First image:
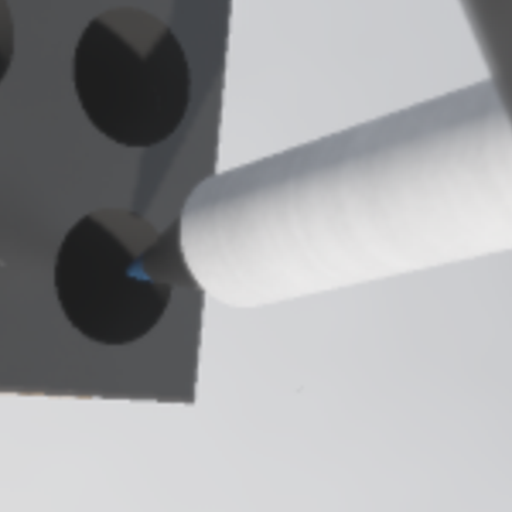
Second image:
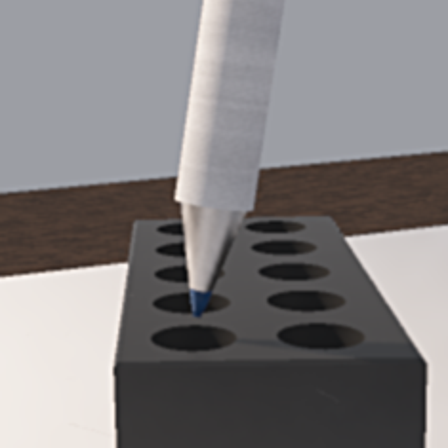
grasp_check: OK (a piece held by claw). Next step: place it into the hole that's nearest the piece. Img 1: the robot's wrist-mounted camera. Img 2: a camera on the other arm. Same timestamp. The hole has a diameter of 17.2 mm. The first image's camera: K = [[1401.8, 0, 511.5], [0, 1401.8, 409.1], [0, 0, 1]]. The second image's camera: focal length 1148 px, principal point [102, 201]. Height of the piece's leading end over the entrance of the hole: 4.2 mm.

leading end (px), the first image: [133, 270]
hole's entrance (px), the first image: [115, 276]
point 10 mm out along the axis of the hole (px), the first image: [163, 278]
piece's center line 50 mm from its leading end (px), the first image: [397, 194]
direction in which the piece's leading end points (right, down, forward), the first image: [-0.71, 0.08, 0.70]
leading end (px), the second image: [197, 316]
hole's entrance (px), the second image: [193, 337]
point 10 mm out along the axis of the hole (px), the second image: [192, 289]
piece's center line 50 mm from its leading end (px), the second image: [234, 66]
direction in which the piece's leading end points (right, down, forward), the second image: [-0.13, 0.98, 0.12]
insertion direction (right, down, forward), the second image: [0.04, 0.98, 0.19]
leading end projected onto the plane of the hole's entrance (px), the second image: [197, 337]
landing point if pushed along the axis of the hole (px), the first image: [113, 269]
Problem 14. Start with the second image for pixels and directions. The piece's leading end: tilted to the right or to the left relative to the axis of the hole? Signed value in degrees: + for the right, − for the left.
-9
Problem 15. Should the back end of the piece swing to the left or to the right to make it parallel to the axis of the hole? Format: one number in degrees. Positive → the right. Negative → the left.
-9
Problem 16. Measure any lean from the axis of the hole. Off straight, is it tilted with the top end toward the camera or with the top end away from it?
Top away
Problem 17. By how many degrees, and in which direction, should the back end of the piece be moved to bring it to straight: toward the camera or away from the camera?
5°, toward the camera
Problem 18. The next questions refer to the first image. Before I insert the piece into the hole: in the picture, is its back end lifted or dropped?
Lifted
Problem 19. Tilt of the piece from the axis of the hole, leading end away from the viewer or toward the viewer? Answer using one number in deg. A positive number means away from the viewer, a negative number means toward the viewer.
4
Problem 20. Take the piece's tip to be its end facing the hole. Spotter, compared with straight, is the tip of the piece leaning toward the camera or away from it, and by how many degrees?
Away from the camera, 4°
